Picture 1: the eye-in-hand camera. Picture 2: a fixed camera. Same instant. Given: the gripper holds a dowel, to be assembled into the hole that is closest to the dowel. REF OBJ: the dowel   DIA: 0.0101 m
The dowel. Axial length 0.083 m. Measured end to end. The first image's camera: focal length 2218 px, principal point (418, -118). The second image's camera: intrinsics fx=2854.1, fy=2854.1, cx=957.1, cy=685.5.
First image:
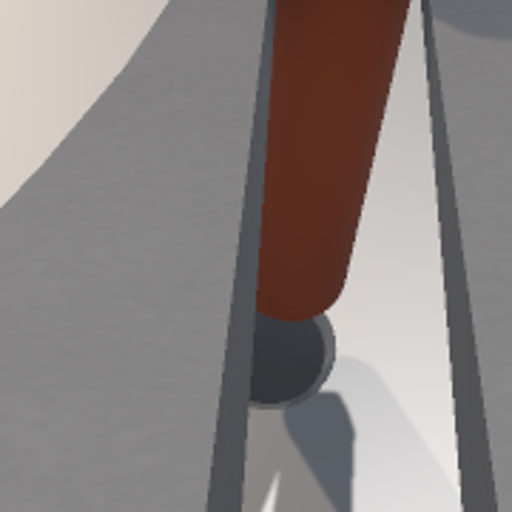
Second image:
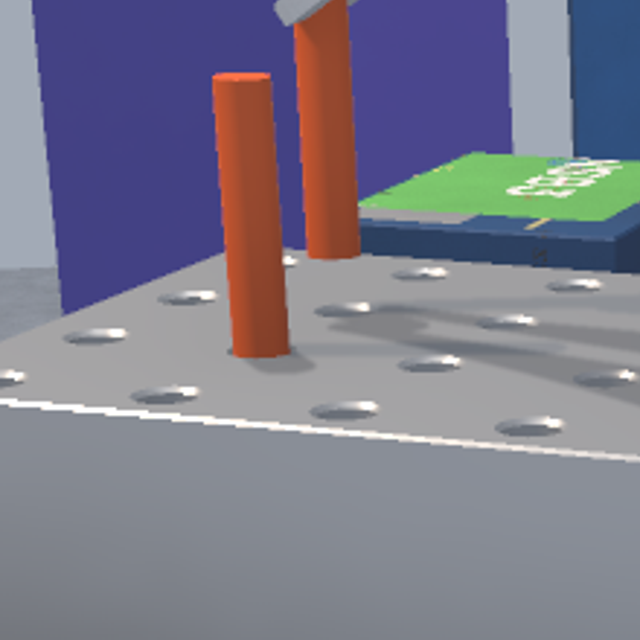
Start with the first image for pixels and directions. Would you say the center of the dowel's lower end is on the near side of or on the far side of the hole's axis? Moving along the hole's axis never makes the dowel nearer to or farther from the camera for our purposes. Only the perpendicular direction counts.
far side

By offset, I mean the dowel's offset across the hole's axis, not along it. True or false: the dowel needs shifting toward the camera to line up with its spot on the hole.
True

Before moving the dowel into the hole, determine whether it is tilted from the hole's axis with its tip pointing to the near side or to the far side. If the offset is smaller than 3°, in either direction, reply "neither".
neither

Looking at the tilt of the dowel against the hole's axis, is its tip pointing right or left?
left

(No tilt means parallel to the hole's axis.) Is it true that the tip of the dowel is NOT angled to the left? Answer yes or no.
no

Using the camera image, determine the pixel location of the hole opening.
(269, 346)

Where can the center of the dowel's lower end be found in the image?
(290, 269)

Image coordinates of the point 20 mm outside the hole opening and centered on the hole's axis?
(276, 248)

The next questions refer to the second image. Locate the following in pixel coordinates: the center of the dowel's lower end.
(334, 255)

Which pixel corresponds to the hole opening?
(346, 310)

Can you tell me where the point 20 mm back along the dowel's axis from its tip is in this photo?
(328, 150)

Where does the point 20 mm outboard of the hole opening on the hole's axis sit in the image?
(339, 207)

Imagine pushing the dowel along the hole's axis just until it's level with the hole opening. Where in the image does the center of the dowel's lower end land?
(337, 307)

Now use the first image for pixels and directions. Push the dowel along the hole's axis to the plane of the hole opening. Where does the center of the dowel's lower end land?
(286, 318)
